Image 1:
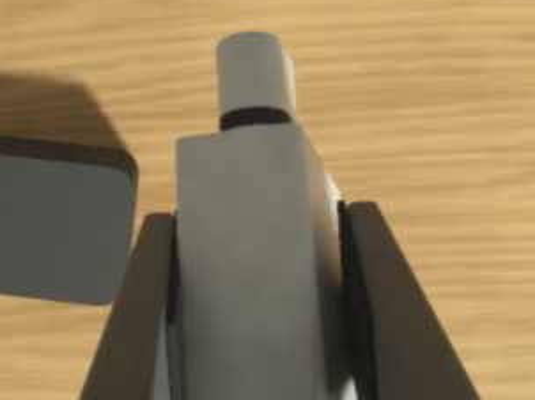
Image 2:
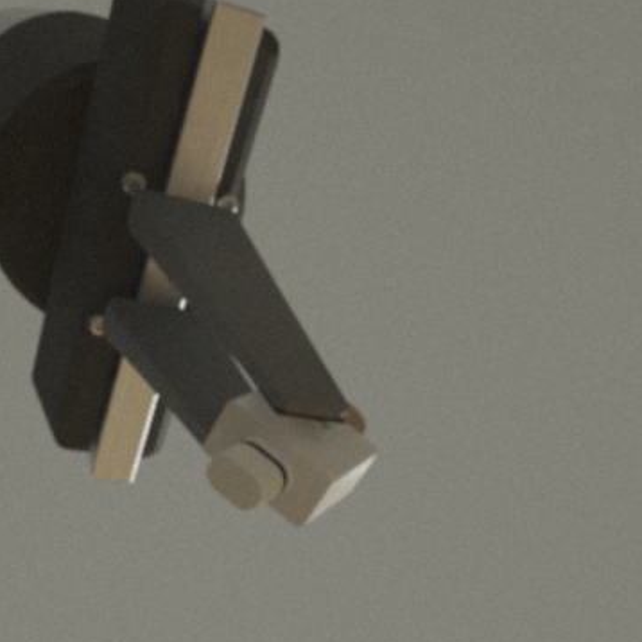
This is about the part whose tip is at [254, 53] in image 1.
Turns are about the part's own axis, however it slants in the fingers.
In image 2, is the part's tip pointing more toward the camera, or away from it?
toward

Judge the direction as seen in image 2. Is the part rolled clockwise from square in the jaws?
yes

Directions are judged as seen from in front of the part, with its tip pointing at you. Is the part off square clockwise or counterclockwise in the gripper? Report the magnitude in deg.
clockwise, 11 degrees

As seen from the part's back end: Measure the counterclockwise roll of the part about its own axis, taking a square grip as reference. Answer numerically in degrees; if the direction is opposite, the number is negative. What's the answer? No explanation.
11

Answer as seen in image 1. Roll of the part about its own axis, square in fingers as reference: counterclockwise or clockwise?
counterclockwise
